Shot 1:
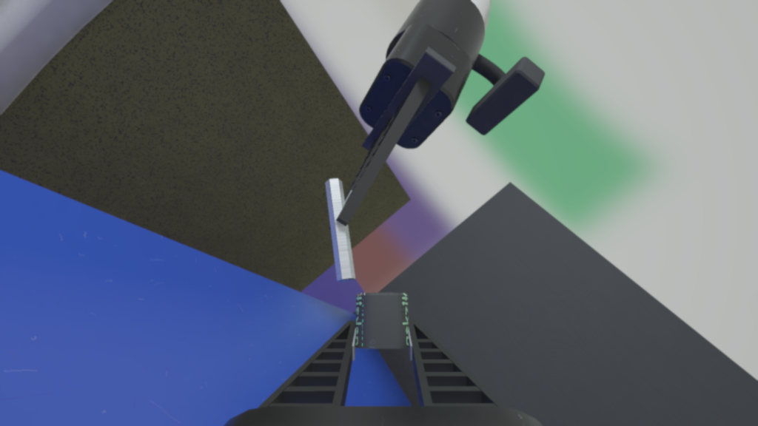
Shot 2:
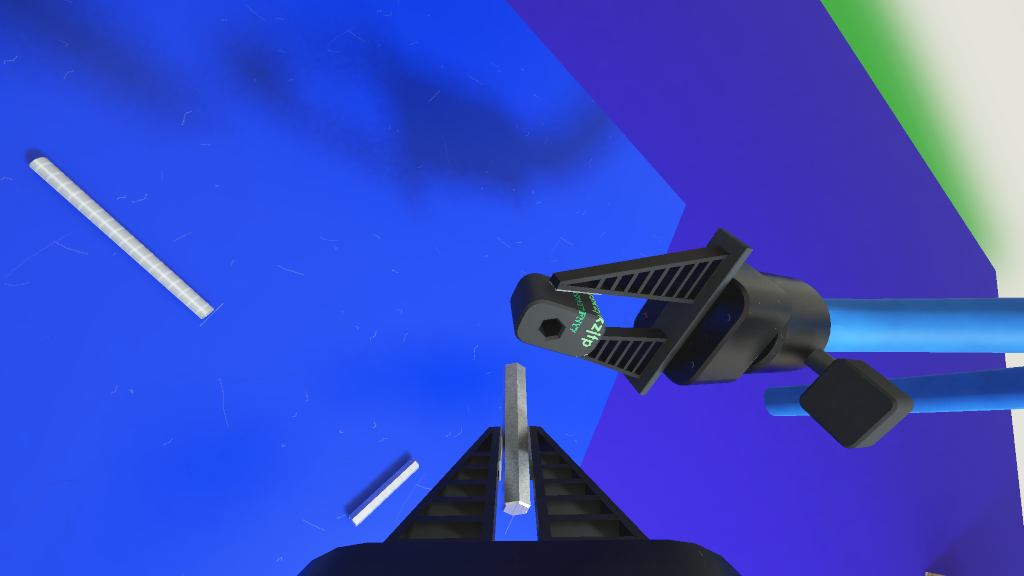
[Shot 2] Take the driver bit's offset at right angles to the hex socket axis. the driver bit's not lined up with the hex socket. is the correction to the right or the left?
to the right
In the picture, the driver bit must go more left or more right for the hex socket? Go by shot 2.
More right
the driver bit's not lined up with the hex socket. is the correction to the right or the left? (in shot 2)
to the right
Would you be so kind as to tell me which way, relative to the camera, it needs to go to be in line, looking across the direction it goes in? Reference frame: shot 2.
Toward the camera
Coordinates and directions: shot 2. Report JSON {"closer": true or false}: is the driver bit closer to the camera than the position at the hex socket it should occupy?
{"closer": false}
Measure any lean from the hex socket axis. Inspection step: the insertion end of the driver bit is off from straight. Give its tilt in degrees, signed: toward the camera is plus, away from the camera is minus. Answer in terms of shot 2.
7.1°
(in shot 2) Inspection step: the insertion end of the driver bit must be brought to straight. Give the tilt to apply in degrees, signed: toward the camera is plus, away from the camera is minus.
-7.1°
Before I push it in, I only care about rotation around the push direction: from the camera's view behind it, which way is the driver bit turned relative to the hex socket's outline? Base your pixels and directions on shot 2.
Counterclockwise
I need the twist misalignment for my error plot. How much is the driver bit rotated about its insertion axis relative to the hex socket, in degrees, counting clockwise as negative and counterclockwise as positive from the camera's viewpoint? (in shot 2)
10.0°
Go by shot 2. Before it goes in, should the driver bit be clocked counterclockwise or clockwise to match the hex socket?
clockwise
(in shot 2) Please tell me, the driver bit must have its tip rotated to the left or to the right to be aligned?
To the left.
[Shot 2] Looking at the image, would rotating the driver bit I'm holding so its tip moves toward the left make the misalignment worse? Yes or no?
No
